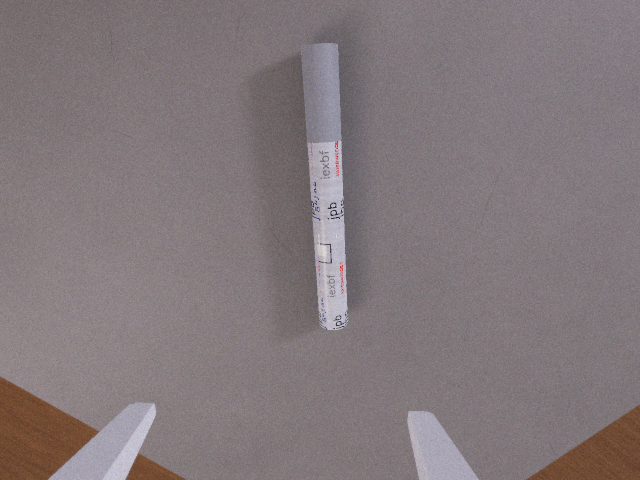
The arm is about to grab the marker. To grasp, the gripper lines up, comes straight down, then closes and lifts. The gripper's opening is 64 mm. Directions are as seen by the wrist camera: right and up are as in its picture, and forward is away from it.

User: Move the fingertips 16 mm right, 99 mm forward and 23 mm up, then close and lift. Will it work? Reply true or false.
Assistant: false
